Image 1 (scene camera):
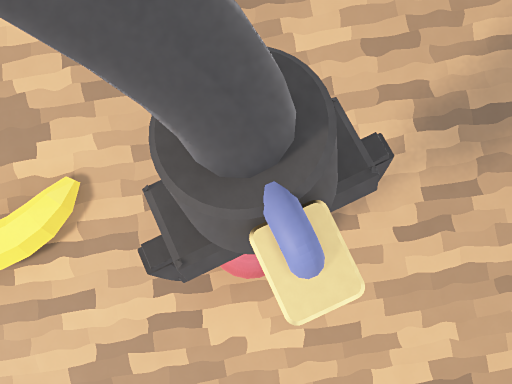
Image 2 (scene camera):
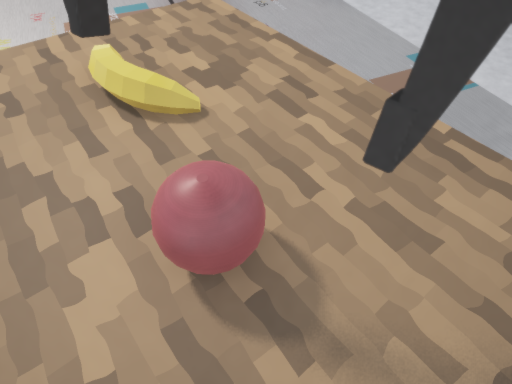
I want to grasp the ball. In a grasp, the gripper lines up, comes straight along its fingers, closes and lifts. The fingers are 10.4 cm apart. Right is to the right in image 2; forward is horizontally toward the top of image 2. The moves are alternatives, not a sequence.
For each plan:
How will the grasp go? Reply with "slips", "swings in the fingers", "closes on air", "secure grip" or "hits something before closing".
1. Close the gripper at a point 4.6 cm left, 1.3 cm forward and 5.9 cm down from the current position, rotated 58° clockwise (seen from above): closes on air
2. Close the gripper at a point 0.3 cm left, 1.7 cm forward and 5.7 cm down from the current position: slips
